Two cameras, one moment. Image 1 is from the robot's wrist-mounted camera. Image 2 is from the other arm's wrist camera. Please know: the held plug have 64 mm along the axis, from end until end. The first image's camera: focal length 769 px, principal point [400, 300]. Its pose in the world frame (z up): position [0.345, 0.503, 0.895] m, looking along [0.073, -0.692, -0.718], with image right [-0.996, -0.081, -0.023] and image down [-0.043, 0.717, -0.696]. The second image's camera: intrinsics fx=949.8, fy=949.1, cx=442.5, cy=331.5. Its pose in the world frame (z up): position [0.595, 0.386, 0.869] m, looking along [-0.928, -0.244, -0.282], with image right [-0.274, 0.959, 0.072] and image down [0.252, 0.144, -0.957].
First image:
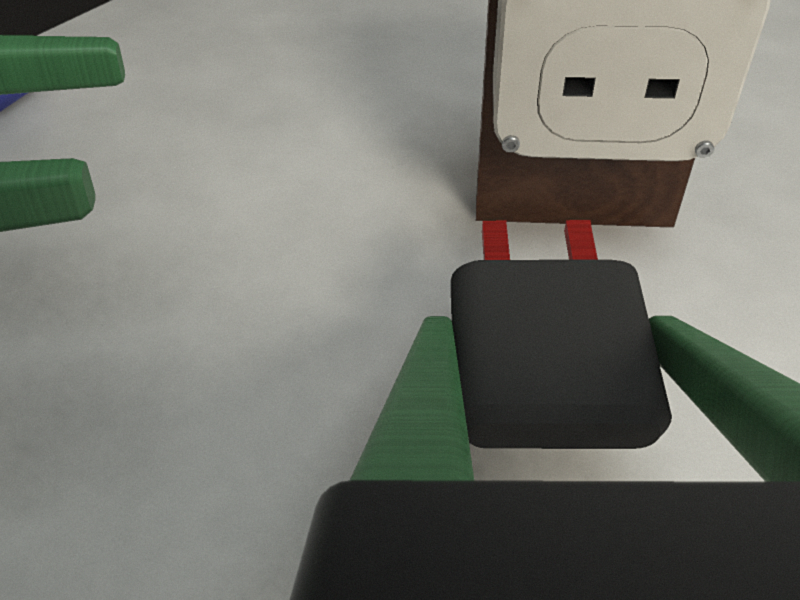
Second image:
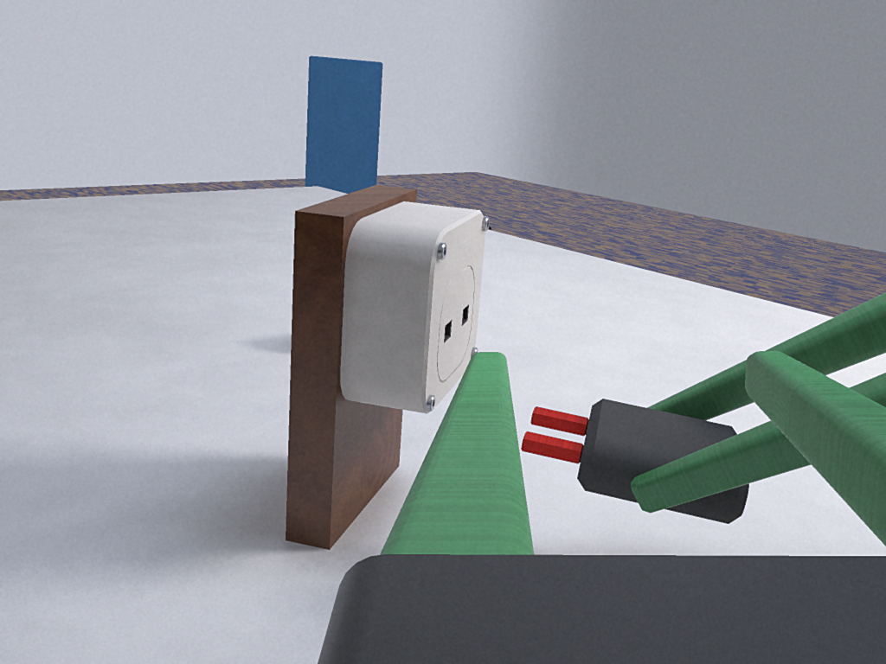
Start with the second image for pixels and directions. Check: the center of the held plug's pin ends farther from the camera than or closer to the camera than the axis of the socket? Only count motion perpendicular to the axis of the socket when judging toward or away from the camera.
closer
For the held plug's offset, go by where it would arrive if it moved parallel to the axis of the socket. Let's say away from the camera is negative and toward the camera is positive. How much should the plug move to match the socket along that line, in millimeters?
-12.8 mm
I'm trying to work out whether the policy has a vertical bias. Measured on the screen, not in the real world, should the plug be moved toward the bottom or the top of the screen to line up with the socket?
Top
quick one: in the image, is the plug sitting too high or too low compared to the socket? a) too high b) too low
b
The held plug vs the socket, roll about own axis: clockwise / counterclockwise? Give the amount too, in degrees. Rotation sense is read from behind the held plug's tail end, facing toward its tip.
0.0°
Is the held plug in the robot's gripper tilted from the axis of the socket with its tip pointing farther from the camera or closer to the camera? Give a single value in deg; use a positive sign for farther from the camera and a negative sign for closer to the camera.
-4.8
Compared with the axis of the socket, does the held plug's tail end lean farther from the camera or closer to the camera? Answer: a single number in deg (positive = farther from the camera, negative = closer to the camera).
4.8
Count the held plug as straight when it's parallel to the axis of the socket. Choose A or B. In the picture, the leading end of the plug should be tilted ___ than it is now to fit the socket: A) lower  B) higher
A
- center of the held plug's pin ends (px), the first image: [535, 224]
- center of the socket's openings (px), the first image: [620, 87]
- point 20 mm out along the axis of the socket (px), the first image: [629, 129]
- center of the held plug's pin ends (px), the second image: [527, 427]
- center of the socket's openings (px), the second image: [456, 322]
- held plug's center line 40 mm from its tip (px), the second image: [658, 456]
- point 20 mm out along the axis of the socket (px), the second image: [516, 331]
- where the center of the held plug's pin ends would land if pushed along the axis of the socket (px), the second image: [433, 411]
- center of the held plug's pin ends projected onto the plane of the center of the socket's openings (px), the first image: [531, 157]
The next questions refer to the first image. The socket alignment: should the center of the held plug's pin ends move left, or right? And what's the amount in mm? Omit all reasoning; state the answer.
right, 26.6 mm
